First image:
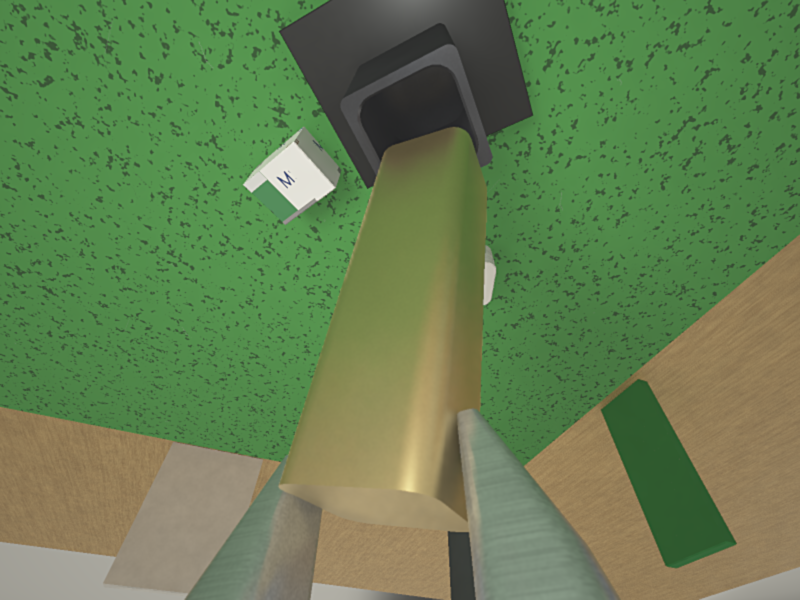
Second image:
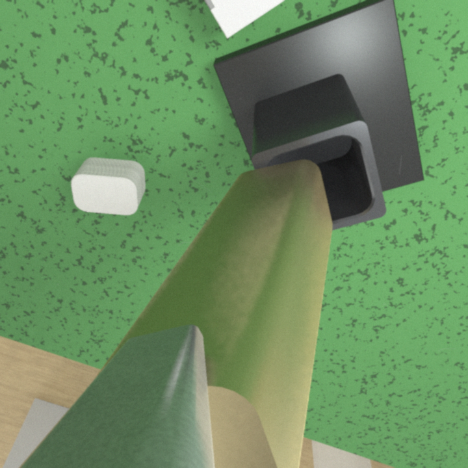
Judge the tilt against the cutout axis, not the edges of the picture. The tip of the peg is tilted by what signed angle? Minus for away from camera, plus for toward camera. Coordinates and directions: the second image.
-11°
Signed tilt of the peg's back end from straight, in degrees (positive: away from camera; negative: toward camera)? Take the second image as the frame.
-11°
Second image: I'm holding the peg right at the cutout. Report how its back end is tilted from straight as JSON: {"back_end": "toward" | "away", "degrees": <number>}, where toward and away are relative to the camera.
{"back_end": "toward", "degrees": 11}
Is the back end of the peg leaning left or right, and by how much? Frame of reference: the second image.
Left, 9°
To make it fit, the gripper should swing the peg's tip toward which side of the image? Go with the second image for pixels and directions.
Left
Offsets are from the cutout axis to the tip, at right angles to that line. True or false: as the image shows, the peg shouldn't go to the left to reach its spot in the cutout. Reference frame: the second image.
True
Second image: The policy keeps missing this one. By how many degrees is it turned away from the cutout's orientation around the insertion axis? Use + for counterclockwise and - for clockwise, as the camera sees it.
-3°
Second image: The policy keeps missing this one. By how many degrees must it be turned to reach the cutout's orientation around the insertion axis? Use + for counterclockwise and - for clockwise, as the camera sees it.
3°
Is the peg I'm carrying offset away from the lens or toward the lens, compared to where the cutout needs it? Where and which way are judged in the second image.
It's offset away from the lens.
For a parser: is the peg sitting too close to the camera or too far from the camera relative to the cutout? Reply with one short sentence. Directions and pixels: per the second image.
It is too far from the camera.
